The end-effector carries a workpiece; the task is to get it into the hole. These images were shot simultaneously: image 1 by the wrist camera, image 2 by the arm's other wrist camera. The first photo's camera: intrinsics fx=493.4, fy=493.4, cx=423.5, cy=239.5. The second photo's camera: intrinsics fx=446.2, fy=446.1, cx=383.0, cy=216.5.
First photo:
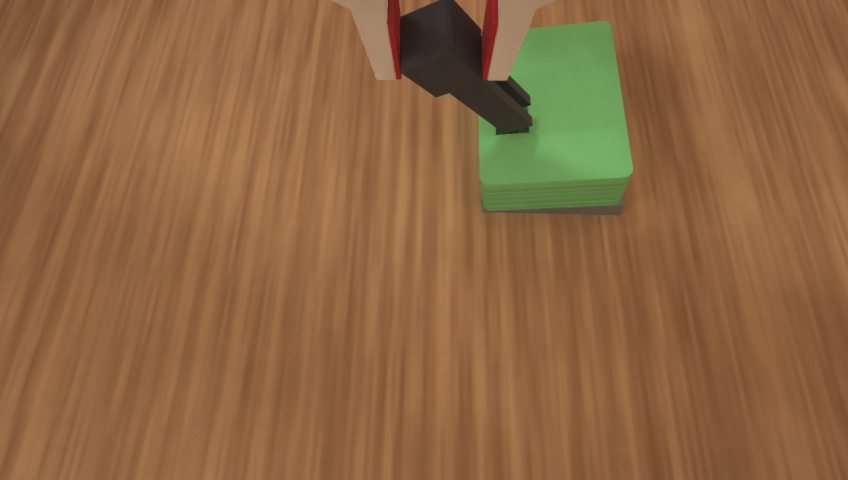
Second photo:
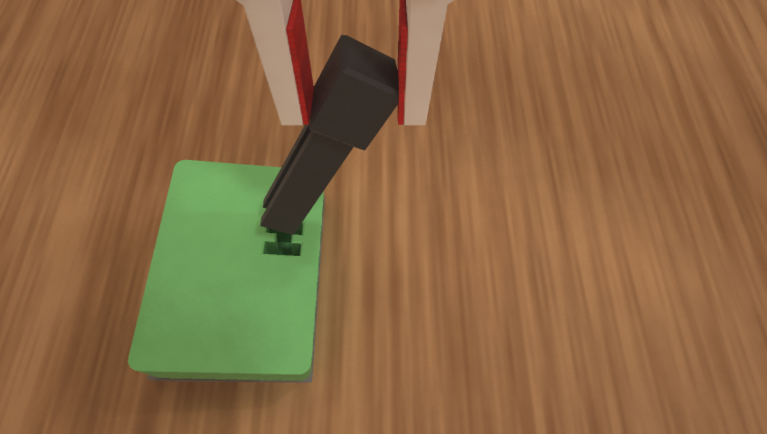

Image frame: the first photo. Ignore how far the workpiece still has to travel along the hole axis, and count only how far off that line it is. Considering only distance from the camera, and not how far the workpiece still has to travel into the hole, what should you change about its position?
Move it farther from the camera
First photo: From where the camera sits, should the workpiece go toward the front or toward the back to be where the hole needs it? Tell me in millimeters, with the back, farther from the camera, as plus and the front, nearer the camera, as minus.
+3.6 mm
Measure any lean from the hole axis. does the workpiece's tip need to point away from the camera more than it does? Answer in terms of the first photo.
no
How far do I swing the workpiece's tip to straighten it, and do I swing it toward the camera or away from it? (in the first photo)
16.0°, toward the camera
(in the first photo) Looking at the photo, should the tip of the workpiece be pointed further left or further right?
It should be pointed further left.
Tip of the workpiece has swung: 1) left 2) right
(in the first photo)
2
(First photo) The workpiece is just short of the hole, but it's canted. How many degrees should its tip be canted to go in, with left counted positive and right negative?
+21.5°
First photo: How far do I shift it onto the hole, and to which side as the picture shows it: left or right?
2.0 mm to the left
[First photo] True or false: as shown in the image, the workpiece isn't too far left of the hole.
True
